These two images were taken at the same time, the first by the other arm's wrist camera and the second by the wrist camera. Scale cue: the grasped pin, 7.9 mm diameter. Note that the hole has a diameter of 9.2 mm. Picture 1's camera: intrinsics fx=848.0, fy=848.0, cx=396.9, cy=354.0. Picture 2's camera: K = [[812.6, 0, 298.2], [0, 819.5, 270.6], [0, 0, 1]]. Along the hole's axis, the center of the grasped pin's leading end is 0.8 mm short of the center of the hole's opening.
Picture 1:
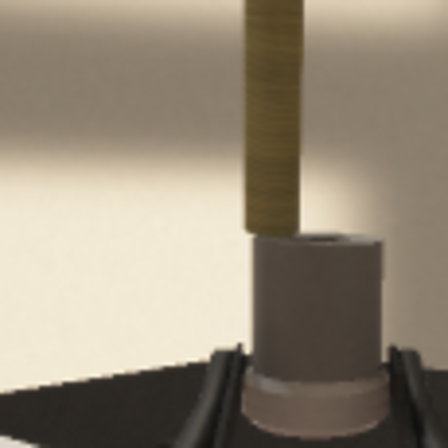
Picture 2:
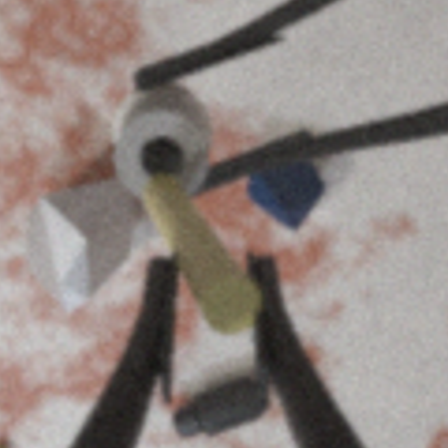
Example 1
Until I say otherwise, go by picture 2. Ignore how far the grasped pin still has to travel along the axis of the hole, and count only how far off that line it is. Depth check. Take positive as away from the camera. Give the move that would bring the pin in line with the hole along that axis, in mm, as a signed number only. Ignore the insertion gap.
-7
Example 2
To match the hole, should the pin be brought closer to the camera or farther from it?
Closer
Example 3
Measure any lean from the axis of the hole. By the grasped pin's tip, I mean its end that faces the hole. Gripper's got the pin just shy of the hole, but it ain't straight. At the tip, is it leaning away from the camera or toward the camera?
Away
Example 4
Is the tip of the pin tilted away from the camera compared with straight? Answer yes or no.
yes
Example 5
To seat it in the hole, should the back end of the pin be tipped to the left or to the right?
left
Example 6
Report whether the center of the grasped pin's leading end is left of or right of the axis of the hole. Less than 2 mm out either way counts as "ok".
ok
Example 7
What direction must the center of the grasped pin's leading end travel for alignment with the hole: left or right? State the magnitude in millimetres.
0 mm
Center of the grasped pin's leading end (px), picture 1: (271, 229)
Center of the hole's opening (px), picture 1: (317, 237)
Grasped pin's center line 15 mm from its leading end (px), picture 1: (272, 122)
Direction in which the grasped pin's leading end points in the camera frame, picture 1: [-0.07, 0.92, 0.38]
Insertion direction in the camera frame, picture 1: [-0.03, 0.97, 0.23]
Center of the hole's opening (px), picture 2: (162, 158)
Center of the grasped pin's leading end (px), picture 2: (162, 193)
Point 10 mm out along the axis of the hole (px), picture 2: (162, 172)
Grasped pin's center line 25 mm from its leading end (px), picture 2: (182, 225)
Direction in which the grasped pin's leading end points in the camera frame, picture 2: [-0.29, -0.31, 0.91]
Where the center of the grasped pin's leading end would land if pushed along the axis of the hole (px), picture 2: (162, 192)
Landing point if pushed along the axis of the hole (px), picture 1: (271, 235)
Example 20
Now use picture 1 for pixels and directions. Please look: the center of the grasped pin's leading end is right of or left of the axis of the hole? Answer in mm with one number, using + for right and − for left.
-7
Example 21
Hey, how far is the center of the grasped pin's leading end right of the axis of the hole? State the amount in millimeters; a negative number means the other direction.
-7
